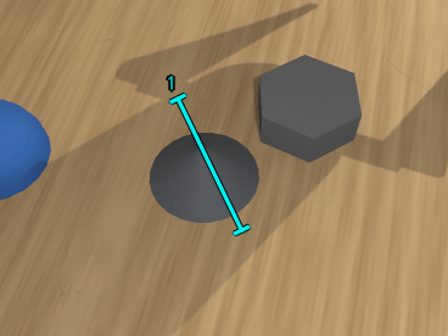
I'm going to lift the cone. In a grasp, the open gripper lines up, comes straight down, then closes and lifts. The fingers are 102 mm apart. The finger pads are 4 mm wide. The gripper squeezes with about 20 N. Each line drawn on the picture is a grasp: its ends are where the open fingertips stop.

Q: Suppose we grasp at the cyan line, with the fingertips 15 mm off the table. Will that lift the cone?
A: No
